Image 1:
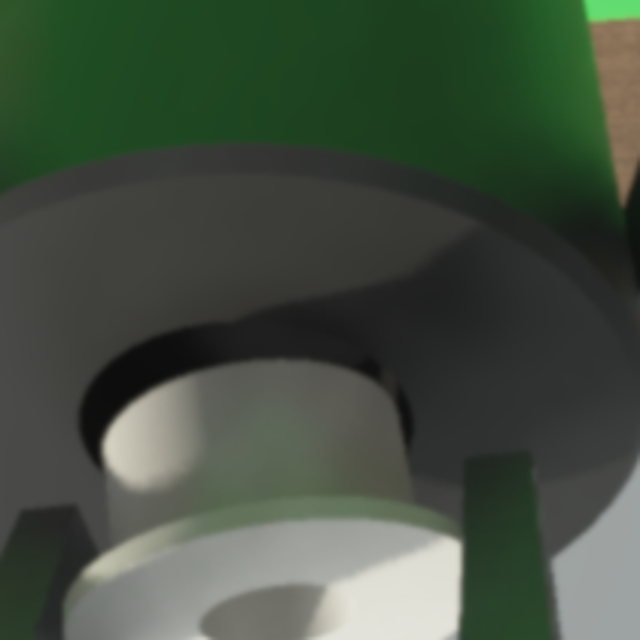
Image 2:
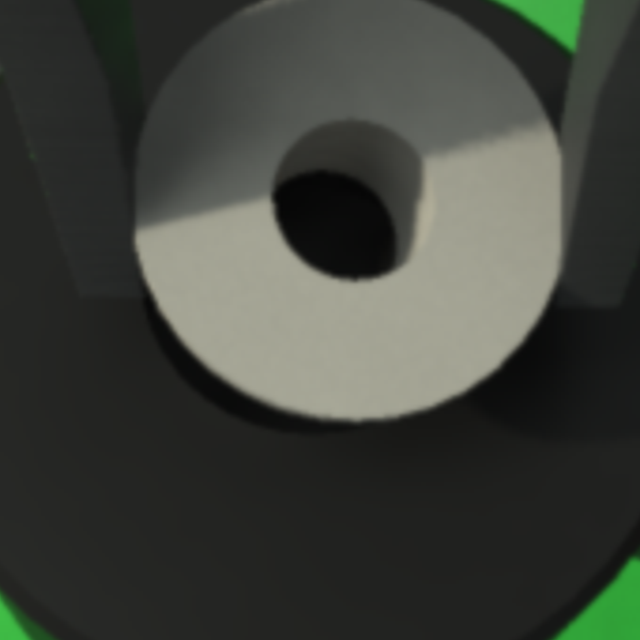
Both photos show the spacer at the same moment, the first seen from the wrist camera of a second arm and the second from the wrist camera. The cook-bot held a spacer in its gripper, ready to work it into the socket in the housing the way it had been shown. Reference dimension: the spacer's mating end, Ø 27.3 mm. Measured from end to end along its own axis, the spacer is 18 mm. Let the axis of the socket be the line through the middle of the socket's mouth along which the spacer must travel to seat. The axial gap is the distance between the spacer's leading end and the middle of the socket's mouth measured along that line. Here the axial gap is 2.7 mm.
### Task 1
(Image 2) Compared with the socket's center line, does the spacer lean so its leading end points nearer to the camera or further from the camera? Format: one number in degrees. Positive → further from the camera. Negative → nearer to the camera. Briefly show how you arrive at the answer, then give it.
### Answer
Leading end at [324, 242]
10 mm back along its center line: [339, 219]
If it were straight, that would be at [328, 201]
The difference has a component of 16.1 px nearer to the camera
At about 10.63 px/mm, that's 16.1 / 10.63 = 1.5 mm
Its tail end leans asin(1.5 / 10) = 9° that way, so its leading end points further from the camera
=> +9

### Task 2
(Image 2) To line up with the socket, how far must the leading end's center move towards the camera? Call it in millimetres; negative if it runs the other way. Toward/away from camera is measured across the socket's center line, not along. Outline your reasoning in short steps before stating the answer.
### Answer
Image 2: leading end at [324, 242], socket at [310, 271]
Image 1: leading end at [251, 441], socket at [246, 432]
Let g be the gap along the axis, d the offset away from image 2's camera, and s the offset to the right in image 2
s ≈ 1.0 mm
In image 2 it looks 2.8 mm out along the axis: 0.35 g + 0.94 d - 0.01 s = 2.8
In image 1 it looks 0.9 mm out along the axis: 0.8 g - 0.59 d - 0.14 s = 0.9
Solving: g = 2.7 mm, d = 2.0 mm
=> +2.0

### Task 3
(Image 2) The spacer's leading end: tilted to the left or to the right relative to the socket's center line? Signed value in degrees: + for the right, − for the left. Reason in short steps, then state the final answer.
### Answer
Leading end at [324, 242]
10 mm back along its center line: [339, 219]
If it were straight, that would be at [328, 201]
The difference has a component of 13.0 px to the right
At about 11.39 px/mm, that's 13.0 / 11.39 = 1.1 mm
Its tail end leans asin(1.1 / 10) = 6° that way, so its leading end points to the left
=> -6

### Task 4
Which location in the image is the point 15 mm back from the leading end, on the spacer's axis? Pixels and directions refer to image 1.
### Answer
[273, 588]

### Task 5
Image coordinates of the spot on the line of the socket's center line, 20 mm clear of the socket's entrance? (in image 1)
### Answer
[241, 614]

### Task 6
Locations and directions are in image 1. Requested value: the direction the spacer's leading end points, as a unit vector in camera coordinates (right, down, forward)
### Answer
[-0.13, -0.87, 0.48]

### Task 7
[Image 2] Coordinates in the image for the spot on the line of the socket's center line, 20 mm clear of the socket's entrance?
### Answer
[318, 188]

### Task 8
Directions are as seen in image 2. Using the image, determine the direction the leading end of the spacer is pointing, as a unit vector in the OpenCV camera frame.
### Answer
[-0.15, 0.09, 0.99]

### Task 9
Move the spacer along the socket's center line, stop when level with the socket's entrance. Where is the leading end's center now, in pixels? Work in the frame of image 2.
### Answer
[323, 253]

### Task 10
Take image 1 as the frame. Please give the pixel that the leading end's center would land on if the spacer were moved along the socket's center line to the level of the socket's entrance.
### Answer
[252, 418]

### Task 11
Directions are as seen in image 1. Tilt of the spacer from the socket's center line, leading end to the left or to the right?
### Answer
left

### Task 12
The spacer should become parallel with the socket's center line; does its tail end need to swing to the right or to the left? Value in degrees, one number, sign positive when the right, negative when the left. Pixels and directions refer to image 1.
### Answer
-8
